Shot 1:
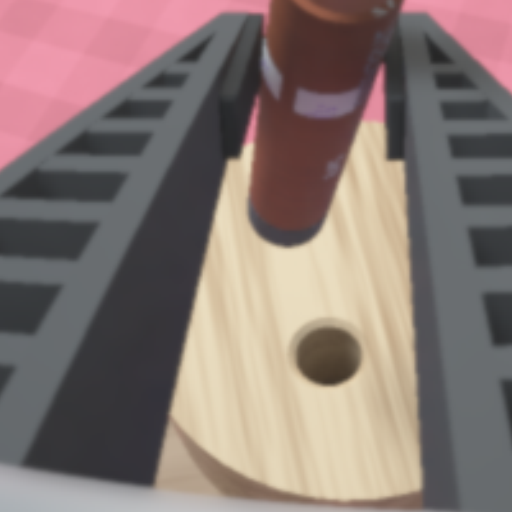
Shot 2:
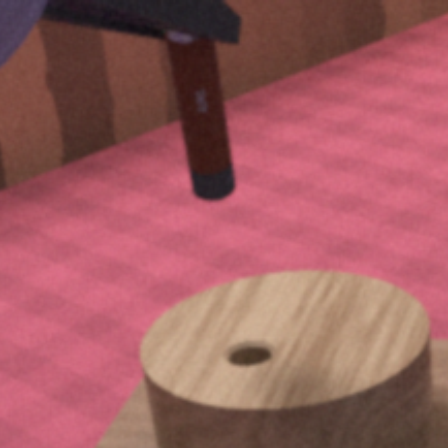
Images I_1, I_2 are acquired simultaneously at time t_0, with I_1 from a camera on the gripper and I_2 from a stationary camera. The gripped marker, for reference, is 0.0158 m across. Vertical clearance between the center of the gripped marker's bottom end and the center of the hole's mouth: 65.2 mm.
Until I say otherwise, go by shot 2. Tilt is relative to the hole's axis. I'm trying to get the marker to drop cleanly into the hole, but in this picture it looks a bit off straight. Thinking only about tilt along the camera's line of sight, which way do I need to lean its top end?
Away from the camera
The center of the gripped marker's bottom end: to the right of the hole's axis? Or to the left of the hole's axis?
left
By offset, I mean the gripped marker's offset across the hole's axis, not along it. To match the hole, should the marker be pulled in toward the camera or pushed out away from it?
Pulled in
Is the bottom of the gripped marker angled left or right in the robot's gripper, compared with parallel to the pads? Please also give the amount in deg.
9° left
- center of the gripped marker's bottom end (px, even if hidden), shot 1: (286, 211)
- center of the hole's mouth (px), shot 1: (328, 353)
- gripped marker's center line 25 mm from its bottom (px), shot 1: (296, 166)
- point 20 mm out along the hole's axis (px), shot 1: (325, 318)
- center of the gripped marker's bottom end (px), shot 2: (214, 189)
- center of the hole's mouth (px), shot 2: (249, 352)
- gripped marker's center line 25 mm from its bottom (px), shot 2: (205, 130)
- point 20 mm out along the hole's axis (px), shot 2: (243, 306)
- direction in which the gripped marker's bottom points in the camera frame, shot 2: [0.07, 0.62, 0.78]
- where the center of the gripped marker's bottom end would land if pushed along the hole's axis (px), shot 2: (237, 349)
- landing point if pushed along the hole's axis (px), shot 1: (304, 349)
